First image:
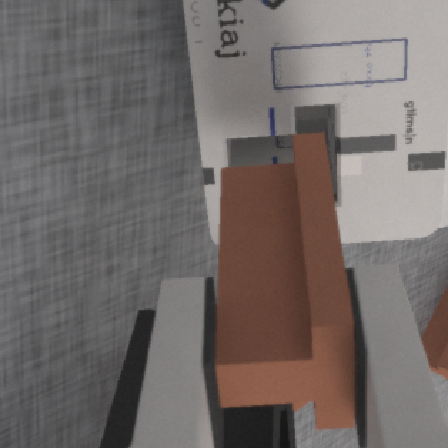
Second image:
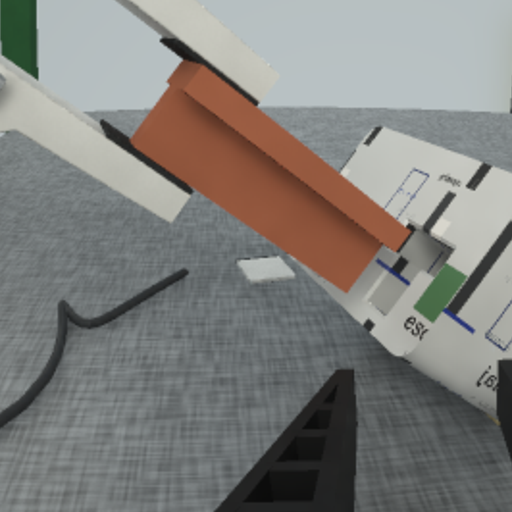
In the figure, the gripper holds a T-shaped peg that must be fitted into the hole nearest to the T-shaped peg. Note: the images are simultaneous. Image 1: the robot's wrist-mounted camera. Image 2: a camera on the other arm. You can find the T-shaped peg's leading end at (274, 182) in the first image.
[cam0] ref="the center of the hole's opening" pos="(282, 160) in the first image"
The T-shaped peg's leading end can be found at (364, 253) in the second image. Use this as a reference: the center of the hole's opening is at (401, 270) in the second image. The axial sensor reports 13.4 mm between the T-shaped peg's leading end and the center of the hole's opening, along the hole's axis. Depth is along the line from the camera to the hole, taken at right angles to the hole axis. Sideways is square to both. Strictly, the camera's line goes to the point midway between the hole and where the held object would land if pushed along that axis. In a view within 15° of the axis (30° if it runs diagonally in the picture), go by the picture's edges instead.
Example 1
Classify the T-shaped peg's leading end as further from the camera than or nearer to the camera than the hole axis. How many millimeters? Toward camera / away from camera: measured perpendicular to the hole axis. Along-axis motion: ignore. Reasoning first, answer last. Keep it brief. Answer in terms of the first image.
The first image: tip at (274, 182), hole at (282, 160)
The second image: tip at (364, 253), hole at (401, 270)
Let g be the gap along the axis, d the offset away from the first image's camera, and s the offset to the right in the first image
s ≈ -2.4 mm
In the first image it looks 5.2 mm out along the axis: 0.47 g + 0.88 d + 0.01 s = 5.2
In the second image it looks 11.5 mm out along the axis: 0.81 g - 0.59 d + 0.02 s = 11.5
Solving: g = 13.4 mm, d = -1.2 mm
So: 1.2 mm nearer
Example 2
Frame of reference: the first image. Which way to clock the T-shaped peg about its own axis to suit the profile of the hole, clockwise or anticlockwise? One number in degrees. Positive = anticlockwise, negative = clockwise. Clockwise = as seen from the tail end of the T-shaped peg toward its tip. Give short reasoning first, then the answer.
Across its tip, its midline runs from (222, 186) to (325, 179)
Matched to the hole, that would run from (222, 186) to (325, 179)
So it's rolled about 0°
So: 0
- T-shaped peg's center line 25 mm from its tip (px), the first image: (277, 239)
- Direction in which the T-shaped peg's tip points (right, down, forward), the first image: [-0.02, -0.63, 0.78]
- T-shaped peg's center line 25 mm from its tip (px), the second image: (302, 206)
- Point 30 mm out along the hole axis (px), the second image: (331, 216)
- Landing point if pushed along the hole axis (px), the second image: (394, 275)
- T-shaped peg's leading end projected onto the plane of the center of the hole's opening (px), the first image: (272, 156)
